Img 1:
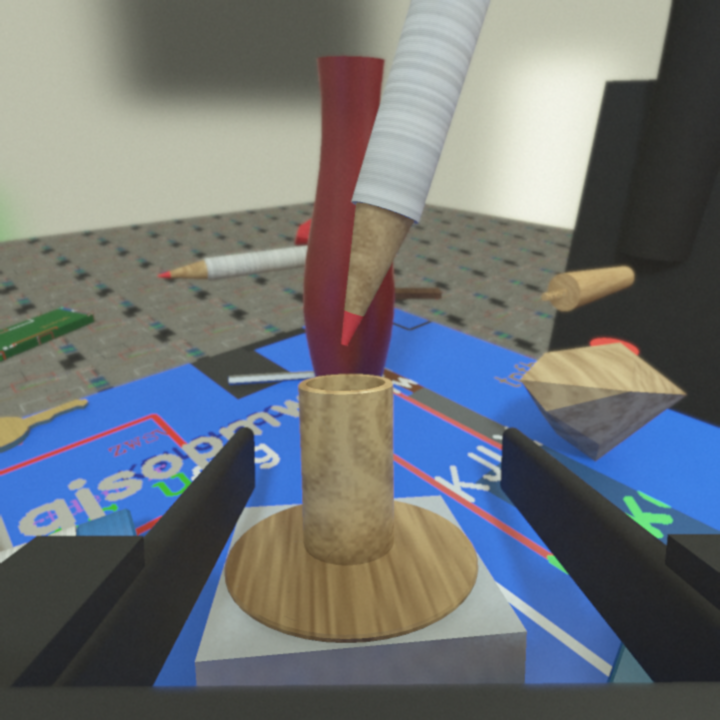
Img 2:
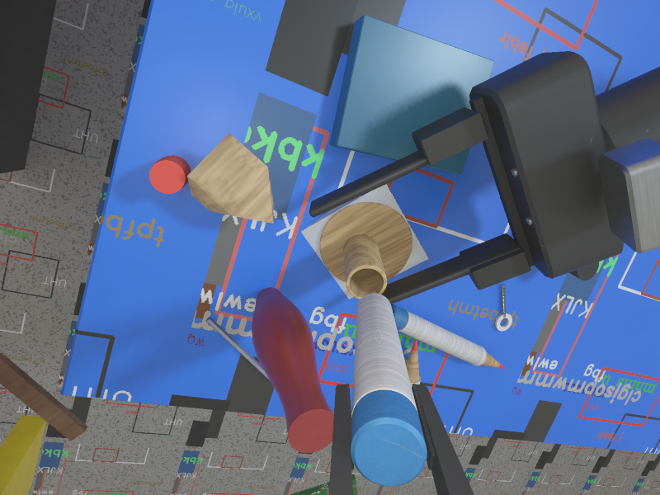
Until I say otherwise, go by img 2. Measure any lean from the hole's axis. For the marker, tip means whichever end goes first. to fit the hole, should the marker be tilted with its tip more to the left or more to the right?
left

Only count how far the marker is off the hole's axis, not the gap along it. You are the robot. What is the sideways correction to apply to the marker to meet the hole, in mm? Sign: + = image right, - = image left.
-2.6 mm

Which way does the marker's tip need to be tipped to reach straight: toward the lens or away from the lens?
Toward the lens, by 18°.

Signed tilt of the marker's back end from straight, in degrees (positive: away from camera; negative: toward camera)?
-18°

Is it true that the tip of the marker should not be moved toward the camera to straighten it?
No
